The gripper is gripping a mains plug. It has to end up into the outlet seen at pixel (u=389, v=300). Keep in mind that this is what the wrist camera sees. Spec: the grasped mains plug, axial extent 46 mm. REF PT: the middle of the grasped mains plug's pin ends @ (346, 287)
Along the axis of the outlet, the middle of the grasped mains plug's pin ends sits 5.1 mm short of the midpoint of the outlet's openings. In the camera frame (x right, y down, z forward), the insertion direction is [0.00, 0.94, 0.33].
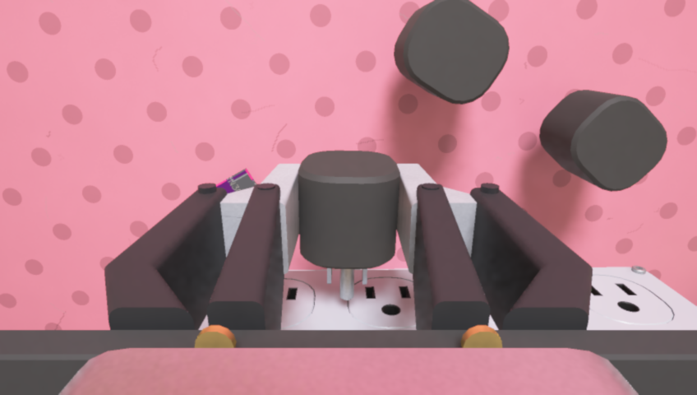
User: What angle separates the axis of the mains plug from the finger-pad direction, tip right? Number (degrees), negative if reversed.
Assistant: -1
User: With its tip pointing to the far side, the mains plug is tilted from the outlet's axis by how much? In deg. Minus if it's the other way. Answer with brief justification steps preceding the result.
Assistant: Tip at (346, 287)
30 mm back along its center line: (348, 208)
If it were straight, that would be at (346, 208)
The difference has a component of 0.2 px to the near side
At about 1.09 px/mm, that's 0.2 / 1.09 = 0.2 mm
Its tail end leans asin(0.2 / 30) = 0° that way
=> 0
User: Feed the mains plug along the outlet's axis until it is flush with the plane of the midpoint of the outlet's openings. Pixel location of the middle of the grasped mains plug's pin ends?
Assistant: (346, 300)
